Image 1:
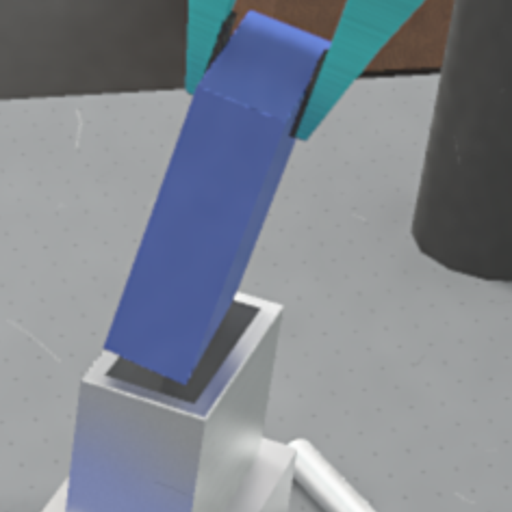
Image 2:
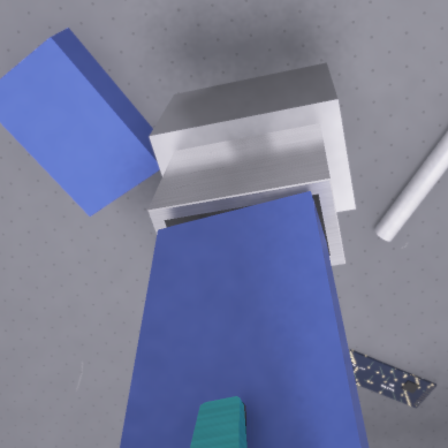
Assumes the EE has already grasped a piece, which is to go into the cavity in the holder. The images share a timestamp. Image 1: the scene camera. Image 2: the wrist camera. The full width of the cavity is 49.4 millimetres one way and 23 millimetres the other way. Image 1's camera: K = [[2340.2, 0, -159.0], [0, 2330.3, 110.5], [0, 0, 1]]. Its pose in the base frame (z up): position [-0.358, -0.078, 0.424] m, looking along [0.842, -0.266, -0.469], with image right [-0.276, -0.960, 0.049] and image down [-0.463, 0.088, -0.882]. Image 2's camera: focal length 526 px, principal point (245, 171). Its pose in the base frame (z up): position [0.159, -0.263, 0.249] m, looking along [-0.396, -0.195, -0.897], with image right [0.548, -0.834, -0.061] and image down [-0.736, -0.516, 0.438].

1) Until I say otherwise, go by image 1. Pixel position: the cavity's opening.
(185, 340)
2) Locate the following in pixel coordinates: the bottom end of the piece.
(171, 320)
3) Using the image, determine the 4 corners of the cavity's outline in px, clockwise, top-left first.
(176, 282), (261, 308), (194, 404), (104, 375)
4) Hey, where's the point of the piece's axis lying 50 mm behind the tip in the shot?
(234, 153)
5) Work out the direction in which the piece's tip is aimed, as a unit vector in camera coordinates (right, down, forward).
[-0.22, 0.84, 0.50]
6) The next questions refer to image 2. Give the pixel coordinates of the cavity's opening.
(247, 238)
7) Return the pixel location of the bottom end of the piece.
(243, 235)
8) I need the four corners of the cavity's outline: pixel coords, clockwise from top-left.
(164, 220), (318, 193), (330, 255), (183, 277)
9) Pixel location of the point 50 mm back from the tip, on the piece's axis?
(246, 382)
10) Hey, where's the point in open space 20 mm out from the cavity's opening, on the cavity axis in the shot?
(243, 276)
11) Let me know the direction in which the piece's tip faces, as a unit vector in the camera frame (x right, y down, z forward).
[-0.02, -0.58, 0.81]
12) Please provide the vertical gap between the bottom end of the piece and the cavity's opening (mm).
4.6 mm
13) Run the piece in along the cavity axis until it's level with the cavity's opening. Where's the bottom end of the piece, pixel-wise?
(244, 227)
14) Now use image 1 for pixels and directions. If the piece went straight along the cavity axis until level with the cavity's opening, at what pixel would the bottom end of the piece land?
(169, 336)
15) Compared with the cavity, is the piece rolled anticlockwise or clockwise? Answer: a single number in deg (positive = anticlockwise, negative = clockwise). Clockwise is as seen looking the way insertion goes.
4
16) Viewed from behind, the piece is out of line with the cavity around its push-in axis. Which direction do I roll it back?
Clockwise
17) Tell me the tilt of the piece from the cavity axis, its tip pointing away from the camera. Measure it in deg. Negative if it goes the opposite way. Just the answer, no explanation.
1
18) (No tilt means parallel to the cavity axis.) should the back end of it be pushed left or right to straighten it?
left
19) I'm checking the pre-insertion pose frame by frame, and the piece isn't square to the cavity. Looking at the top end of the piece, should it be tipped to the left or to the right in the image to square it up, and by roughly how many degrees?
To the left, about 11°
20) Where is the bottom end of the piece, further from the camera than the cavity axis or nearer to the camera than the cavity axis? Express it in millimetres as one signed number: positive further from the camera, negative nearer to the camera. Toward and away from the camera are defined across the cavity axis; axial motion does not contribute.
0.9
